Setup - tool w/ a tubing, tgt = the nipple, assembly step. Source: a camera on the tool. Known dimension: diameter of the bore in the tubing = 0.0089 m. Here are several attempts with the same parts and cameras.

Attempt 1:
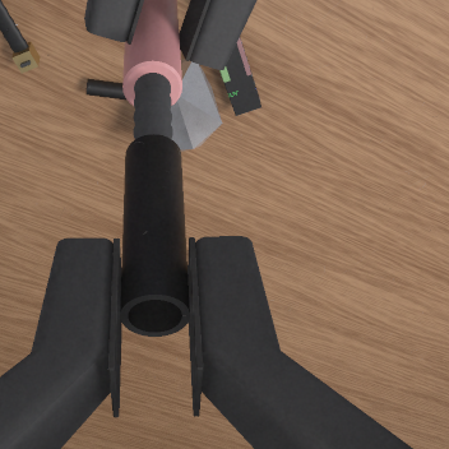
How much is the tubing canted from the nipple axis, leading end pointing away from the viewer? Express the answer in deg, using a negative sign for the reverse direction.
0

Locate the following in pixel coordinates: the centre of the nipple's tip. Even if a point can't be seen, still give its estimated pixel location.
(153, 147)

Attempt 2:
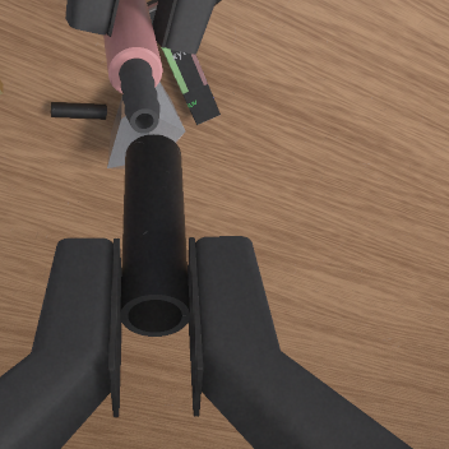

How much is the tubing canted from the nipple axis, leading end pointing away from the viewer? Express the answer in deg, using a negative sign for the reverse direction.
-2

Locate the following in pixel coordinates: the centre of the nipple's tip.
(144, 121)

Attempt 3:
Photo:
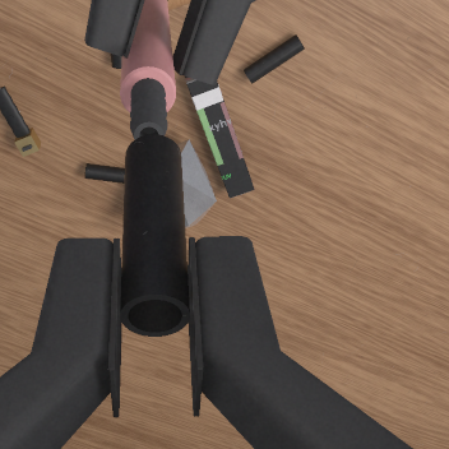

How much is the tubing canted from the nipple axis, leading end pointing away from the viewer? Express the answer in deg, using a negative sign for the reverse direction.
-10

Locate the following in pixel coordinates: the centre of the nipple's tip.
(148, 135)

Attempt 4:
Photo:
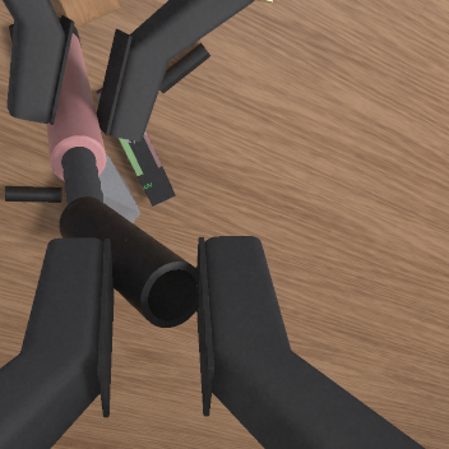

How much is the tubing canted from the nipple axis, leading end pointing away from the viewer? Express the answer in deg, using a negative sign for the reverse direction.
+15

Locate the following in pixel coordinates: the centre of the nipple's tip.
(87, 210)

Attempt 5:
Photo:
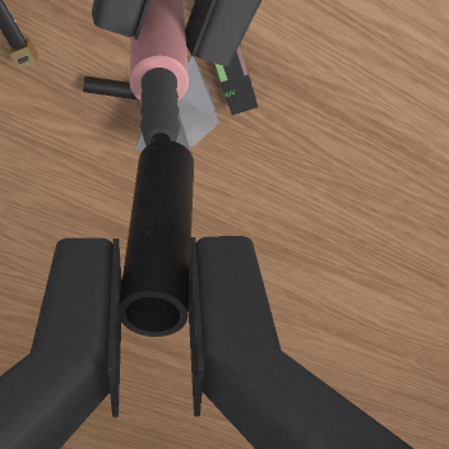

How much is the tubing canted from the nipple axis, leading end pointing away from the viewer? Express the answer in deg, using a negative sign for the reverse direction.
+3

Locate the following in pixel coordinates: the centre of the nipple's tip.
(160, 140)
